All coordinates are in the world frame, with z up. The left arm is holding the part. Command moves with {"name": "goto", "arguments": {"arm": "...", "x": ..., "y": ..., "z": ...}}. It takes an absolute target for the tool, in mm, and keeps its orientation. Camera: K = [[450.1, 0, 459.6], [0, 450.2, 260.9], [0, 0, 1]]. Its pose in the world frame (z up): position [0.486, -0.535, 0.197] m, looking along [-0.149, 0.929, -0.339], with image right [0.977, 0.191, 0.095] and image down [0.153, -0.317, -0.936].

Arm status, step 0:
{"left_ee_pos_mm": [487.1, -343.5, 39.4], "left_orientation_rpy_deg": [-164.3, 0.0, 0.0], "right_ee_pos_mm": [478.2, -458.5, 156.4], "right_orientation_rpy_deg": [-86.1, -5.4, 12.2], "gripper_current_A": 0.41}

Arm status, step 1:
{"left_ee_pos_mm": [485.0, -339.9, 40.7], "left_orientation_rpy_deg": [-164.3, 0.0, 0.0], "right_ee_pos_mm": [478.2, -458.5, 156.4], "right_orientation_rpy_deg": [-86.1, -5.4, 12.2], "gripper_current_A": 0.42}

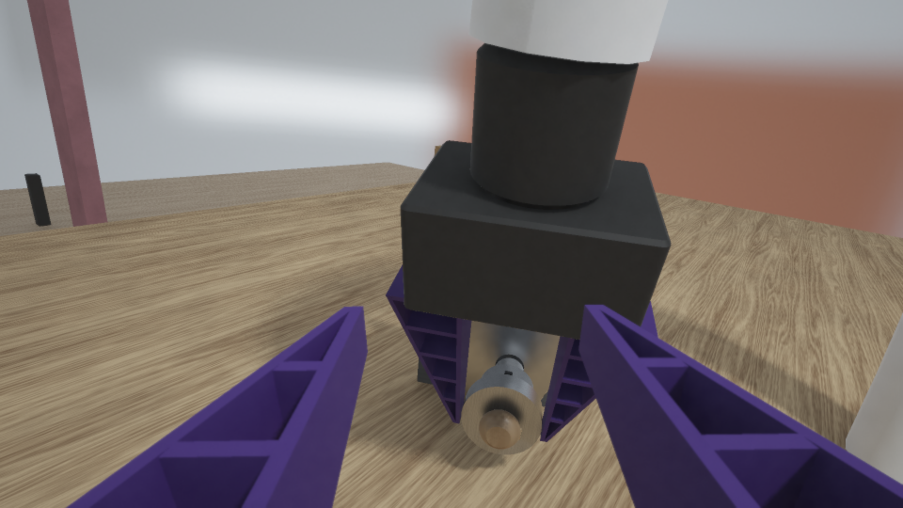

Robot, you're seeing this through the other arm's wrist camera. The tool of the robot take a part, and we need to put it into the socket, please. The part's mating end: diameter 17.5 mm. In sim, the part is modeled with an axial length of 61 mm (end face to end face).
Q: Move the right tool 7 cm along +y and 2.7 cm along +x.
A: {"name": "goto", "arguments": {"arm": "right", "x": 505.2, "y": -388.5, "z": 156.4}}

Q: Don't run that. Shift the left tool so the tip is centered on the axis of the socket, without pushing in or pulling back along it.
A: {"name": "goto", "arguments": {"arm": "left", "x": 484.8, "y": -339.9, "z": 40.7}}
